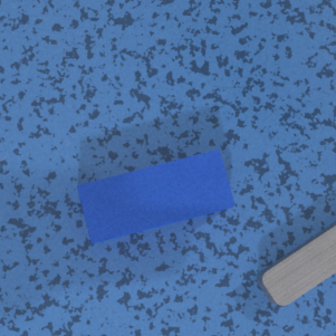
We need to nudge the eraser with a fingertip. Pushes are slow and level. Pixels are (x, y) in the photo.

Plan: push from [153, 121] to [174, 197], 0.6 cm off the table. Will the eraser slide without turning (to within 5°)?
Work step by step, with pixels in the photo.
In the photo, it goes mostly down.
The center of mass is at [154, 197].
The push's line passes right of the center of mass.
Pushing down, right of the center of mass, turns it clockwise.
Answer: No
